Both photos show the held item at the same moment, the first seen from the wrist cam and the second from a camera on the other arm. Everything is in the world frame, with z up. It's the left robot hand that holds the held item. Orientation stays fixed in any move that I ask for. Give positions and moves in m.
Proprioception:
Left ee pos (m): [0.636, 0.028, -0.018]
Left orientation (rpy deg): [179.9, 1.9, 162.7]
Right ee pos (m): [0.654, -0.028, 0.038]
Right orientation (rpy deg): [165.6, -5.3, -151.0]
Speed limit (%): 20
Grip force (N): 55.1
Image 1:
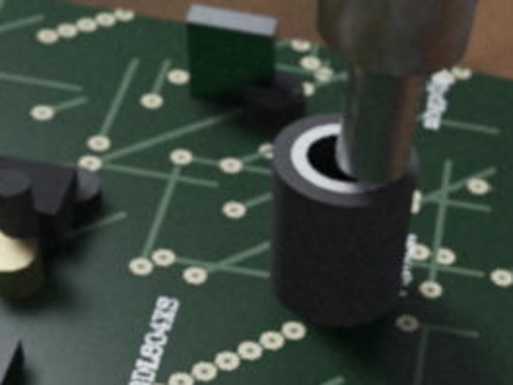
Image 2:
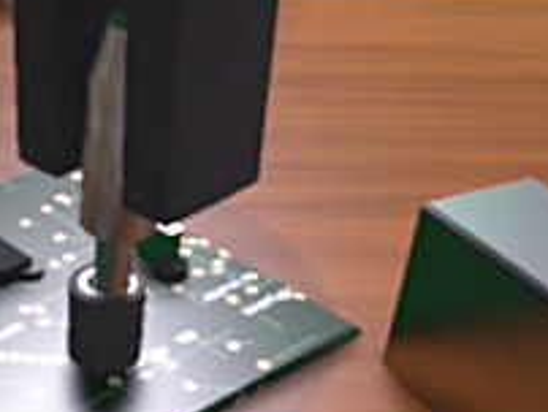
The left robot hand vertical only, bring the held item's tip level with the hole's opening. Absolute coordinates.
[0.636, 0.028, -0.018]

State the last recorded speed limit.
20%

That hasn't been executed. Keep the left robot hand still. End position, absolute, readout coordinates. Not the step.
[0.636, 0.028, -0.018]
